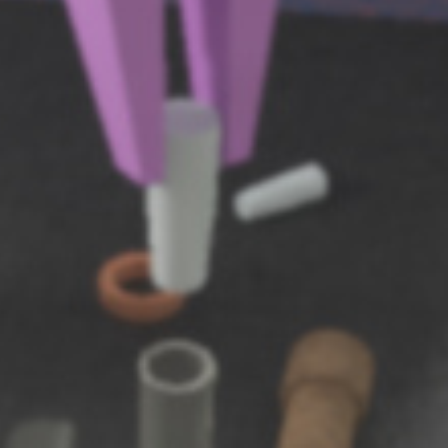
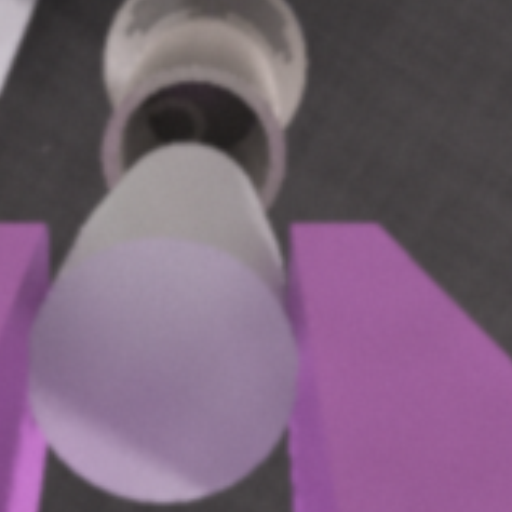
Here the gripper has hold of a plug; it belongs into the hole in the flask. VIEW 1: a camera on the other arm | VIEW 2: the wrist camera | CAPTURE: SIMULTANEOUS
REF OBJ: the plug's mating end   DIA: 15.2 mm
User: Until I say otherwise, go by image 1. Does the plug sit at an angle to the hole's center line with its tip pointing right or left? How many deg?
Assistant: 0 degrees

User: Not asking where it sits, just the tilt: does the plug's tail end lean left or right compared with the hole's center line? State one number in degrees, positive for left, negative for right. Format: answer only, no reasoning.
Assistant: 0

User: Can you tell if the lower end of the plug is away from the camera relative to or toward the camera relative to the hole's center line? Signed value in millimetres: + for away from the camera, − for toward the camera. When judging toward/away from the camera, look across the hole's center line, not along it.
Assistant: -0.1

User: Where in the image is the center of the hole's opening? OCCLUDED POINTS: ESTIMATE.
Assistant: (176, 365)

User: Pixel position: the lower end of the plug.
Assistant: (179, 277)

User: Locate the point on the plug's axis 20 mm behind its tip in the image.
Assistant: (181, 207)

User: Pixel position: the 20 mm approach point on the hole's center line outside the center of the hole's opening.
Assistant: (178, 303)

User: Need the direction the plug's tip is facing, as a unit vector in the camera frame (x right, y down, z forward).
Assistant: [-0.02, 0.88, 0.48]

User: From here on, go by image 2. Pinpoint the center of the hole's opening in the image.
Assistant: (193, 156)

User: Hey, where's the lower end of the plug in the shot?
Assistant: (186, 214)

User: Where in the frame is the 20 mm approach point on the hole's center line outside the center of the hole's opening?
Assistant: (188, 195)

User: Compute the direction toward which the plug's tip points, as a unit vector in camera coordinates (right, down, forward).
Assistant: [0.01, -0.14, 0.99]

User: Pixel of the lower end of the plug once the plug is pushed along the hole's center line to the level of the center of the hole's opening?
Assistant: (193, 155)

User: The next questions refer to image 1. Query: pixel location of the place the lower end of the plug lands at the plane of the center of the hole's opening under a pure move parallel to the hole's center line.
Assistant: (176, 366)
